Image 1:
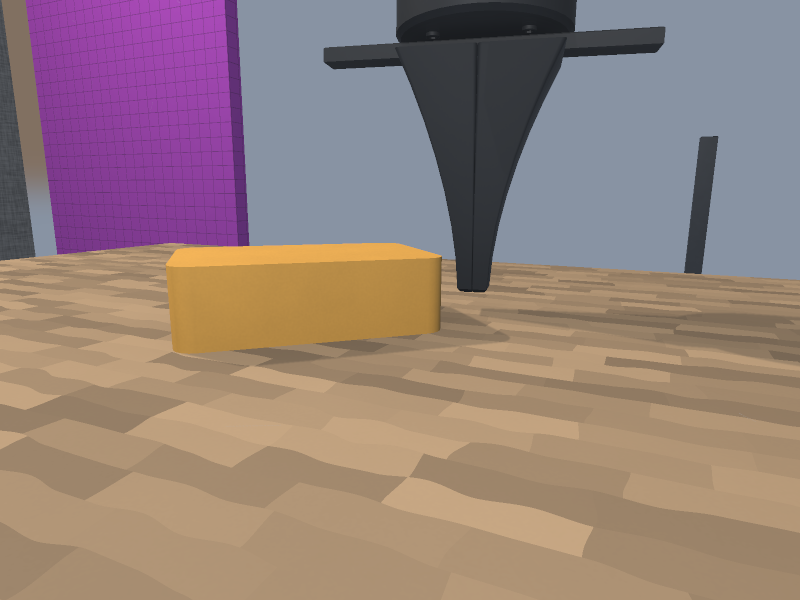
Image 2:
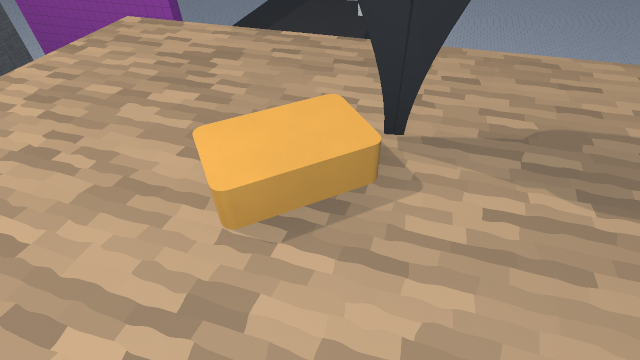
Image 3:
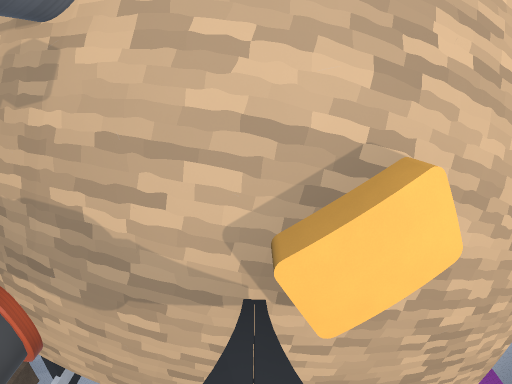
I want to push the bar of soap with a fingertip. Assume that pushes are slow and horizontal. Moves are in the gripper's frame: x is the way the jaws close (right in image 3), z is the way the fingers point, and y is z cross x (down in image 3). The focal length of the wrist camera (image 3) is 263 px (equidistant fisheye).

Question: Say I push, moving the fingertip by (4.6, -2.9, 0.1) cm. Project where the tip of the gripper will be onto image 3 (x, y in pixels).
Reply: (347, 259)

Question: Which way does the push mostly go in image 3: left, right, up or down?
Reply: right

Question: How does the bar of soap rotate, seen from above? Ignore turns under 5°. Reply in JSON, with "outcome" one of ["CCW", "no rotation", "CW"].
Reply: {"outcome": "no rotation"}

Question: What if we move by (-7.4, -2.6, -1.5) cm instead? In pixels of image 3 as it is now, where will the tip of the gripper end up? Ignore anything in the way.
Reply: (103, 275)

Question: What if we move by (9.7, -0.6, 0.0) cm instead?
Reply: (416, 287)
